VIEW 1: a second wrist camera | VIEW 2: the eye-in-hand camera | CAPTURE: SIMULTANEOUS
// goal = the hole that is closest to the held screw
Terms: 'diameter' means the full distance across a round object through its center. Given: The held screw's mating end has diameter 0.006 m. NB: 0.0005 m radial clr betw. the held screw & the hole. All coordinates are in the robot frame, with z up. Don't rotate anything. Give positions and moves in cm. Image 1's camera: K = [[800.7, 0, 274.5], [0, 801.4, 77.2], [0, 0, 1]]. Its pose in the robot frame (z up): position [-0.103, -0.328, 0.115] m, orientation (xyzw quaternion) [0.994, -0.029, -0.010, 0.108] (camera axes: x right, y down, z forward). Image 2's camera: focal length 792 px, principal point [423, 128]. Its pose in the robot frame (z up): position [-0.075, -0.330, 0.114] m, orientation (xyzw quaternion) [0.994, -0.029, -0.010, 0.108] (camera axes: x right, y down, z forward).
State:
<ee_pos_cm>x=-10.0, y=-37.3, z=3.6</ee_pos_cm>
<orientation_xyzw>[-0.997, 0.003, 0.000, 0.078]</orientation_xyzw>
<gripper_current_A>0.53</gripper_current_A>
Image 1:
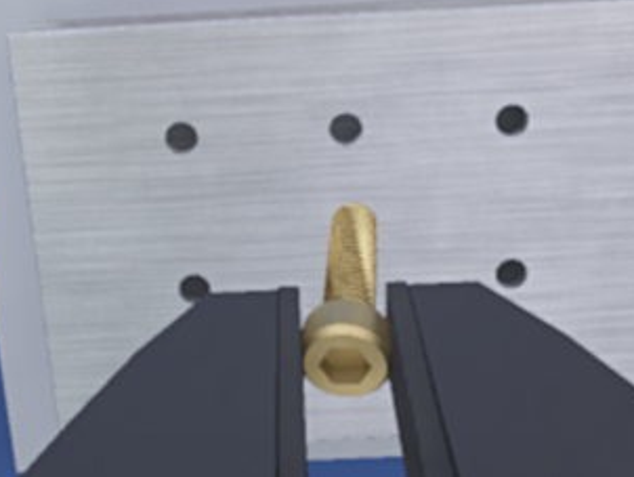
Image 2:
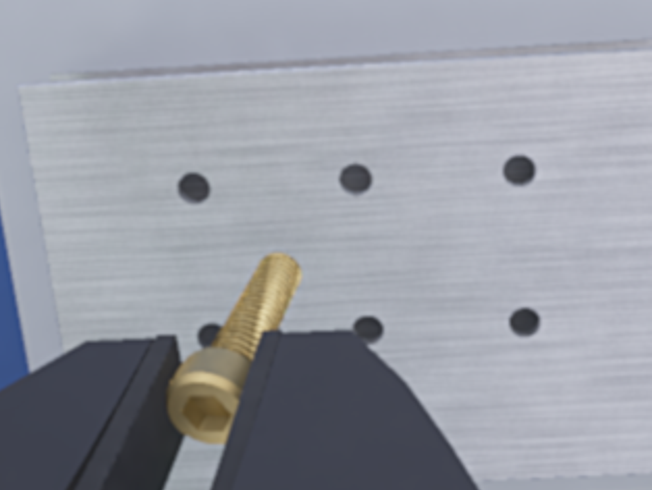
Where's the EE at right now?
x=-10.0, y=-37.3, z=3.6

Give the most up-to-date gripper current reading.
0.53 A

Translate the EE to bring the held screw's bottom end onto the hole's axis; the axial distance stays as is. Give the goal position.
x=-9.7, y=-37.9, z=3.6

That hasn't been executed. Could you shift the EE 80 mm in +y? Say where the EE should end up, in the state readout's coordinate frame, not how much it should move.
x=-10.0, y=-29.3, z=3.6
